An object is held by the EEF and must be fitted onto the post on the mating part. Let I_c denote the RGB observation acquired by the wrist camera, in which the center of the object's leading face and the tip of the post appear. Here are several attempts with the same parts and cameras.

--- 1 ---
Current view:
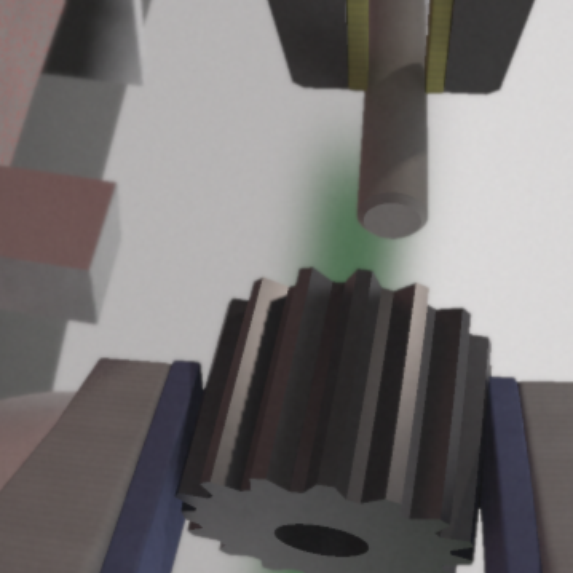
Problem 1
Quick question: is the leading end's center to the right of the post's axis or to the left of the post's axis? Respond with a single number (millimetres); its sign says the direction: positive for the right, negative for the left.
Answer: -2.6

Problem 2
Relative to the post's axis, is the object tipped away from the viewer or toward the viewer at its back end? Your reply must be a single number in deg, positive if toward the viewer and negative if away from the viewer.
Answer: +1

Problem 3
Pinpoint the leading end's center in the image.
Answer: (356, 348)

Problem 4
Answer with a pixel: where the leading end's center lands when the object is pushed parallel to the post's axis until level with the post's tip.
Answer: (364, 212)

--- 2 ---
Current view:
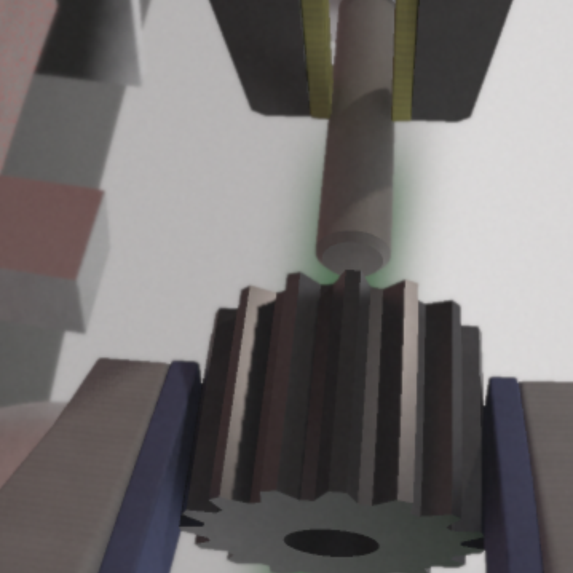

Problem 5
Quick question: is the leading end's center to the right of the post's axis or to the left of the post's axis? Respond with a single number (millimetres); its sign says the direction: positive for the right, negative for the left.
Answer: 0.0

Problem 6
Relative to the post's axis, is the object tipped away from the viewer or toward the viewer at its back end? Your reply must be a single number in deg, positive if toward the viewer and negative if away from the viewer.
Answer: 0

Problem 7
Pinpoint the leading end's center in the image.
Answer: (346, 347)

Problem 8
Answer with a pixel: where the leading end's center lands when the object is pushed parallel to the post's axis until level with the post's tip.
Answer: (352, 260)

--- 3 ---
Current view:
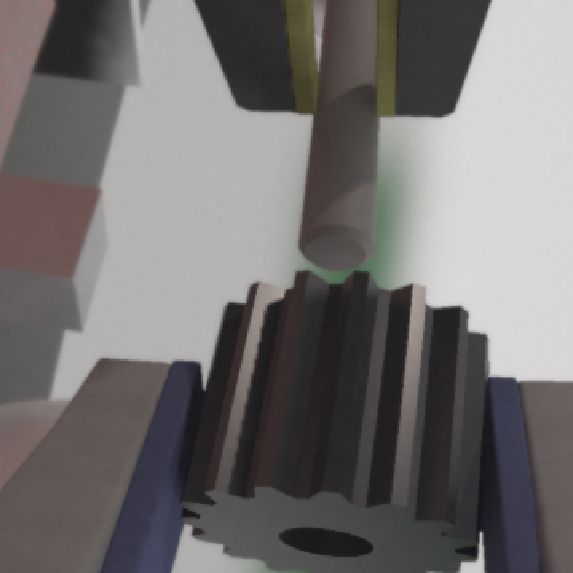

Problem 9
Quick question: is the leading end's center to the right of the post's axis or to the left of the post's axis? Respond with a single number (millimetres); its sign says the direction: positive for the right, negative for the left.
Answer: +2.1

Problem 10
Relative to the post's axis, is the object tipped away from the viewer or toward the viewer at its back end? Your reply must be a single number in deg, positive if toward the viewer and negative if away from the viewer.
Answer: 0

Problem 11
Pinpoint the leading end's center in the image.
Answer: (354, 348)

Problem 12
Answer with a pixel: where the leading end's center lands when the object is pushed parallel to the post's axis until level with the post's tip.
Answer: (360, 254)

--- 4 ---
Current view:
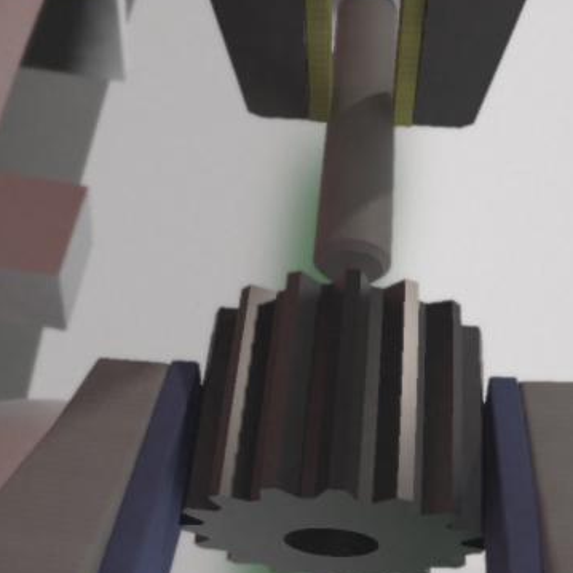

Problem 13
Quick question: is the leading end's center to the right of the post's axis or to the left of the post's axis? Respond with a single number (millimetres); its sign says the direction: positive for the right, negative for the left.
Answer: +0.1

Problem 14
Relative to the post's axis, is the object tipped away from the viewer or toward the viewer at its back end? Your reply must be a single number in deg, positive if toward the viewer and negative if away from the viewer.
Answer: +1

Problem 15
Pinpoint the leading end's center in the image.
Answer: (346, 347)

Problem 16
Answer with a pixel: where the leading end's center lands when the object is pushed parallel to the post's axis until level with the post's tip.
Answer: (351, 279)

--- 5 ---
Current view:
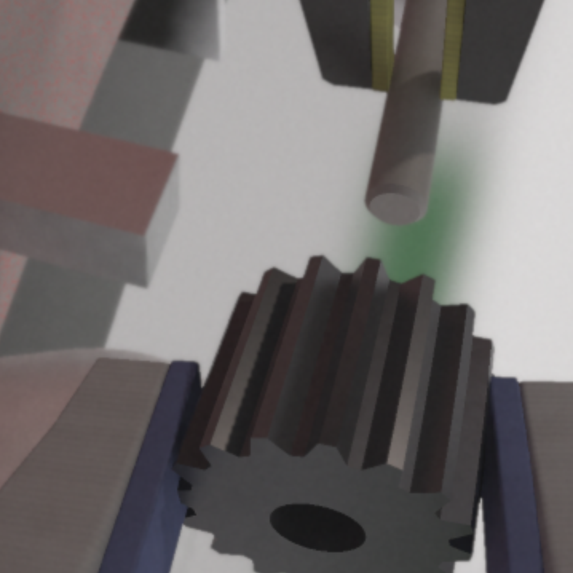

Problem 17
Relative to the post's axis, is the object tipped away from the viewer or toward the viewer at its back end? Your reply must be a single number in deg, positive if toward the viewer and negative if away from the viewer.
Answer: +11

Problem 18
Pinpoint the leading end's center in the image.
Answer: (360, 353)

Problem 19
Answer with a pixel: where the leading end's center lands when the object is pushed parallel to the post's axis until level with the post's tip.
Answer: (398, 156)

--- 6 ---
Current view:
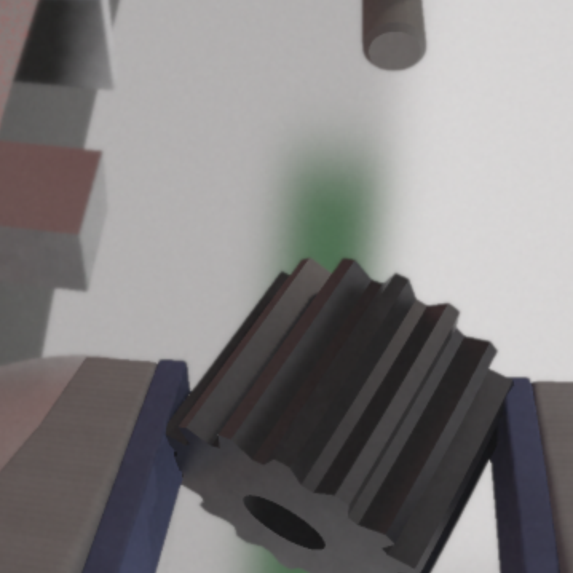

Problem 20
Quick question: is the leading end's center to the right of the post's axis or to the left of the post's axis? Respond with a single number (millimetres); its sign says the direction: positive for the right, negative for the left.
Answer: -1.5

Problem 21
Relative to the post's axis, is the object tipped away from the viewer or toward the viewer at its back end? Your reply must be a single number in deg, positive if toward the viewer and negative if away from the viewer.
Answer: +5

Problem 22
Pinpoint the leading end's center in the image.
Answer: (388, 355)

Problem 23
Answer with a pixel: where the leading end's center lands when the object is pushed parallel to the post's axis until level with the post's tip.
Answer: (381, 77)

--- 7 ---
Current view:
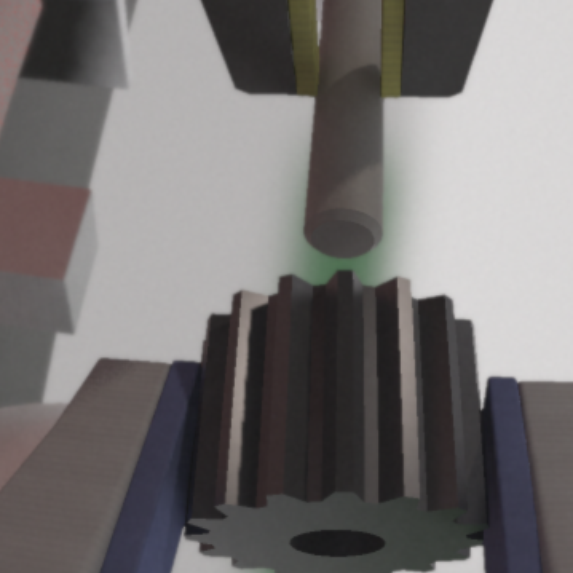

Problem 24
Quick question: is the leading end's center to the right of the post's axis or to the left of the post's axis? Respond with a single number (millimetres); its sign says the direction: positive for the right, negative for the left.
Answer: +0.2

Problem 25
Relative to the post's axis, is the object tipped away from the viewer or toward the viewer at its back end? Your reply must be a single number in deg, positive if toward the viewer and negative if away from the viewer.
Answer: 0

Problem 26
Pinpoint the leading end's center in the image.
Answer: (339, 347)

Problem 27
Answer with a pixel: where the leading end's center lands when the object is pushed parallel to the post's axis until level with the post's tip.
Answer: (343, 264)

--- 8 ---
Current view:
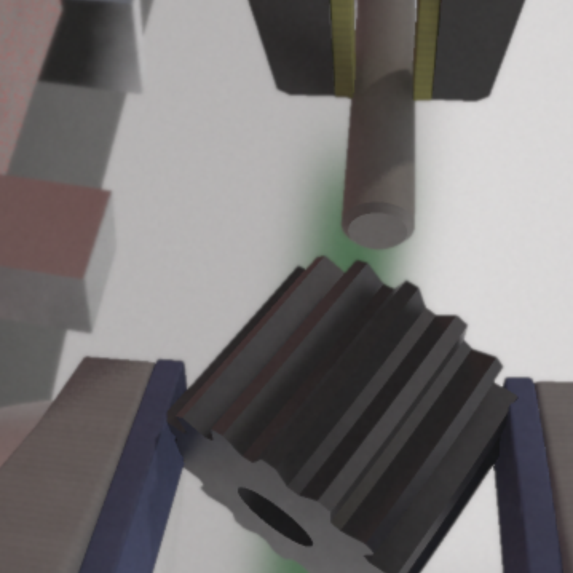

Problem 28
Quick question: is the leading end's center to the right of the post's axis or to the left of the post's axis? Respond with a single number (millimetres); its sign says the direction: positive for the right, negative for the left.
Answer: +2.2

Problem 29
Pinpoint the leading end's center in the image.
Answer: (399, 357)

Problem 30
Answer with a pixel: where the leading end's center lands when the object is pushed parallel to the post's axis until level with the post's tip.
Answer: (402, 232)
